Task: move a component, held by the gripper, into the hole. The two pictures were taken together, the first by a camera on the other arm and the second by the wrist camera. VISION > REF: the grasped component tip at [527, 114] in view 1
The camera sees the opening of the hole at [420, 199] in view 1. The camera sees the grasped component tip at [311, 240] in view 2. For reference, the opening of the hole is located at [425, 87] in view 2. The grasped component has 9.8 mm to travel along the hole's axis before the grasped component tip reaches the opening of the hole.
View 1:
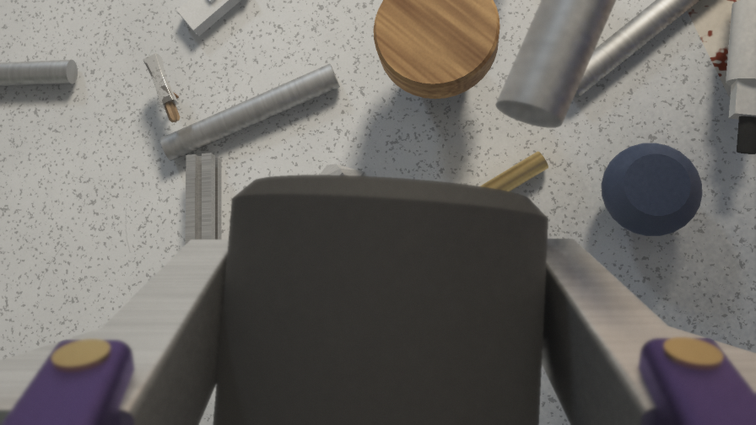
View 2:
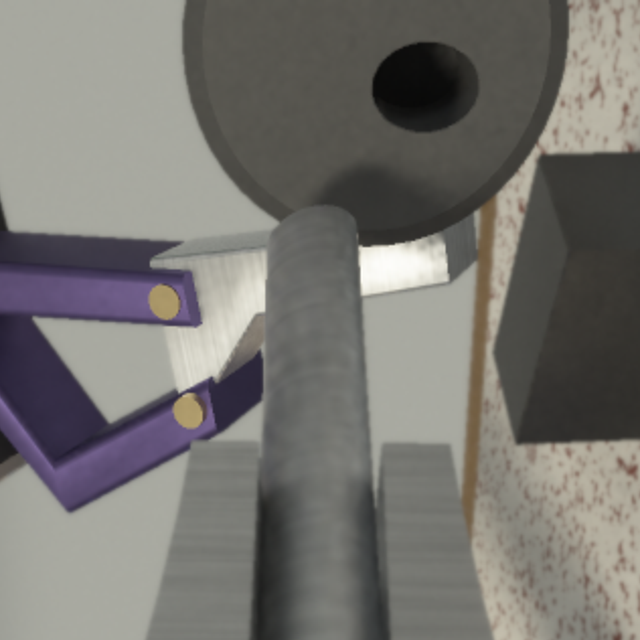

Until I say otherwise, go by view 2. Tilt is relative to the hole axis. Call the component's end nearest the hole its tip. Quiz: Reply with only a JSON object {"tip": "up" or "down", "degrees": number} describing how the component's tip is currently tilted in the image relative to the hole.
{"tip": "up", "degrees": 20}
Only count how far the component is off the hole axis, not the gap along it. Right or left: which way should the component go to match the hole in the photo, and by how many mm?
Right, 11.9 mm
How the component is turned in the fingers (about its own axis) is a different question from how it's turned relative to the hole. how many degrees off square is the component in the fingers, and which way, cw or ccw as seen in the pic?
30° ccw
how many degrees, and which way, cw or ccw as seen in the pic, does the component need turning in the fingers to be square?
30° cw
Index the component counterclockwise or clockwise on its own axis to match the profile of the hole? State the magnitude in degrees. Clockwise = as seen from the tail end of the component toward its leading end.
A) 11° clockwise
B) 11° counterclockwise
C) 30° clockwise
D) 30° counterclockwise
C
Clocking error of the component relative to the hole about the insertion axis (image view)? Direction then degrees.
CCW 30 deg
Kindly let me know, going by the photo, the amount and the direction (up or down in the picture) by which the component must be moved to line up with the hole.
Up, 13.6 mm
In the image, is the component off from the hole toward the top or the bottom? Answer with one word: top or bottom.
bottom
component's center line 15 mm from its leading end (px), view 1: [577, 1]
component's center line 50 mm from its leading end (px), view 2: [318, 613]
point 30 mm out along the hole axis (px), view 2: [456, 130]
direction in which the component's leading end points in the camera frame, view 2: [0.00, -0.78, 0.63]
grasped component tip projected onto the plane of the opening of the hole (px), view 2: [311, 220]
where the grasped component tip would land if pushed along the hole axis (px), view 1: [523, 195]
